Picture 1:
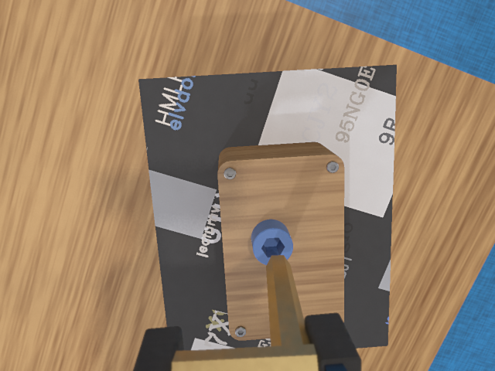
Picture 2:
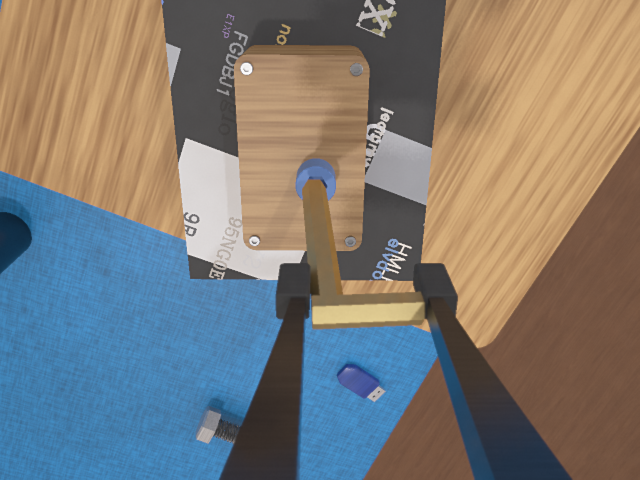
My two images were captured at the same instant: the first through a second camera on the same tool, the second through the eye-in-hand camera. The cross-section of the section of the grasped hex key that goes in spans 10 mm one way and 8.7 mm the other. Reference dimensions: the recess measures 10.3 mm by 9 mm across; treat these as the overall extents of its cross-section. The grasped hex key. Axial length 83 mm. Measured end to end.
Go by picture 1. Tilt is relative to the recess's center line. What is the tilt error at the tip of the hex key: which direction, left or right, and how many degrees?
Right, 2.1°

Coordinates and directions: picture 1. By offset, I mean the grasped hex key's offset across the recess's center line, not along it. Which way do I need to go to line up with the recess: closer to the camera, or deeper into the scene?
Closer to the camera.

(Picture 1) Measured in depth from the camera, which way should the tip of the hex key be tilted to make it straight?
Toward the camera
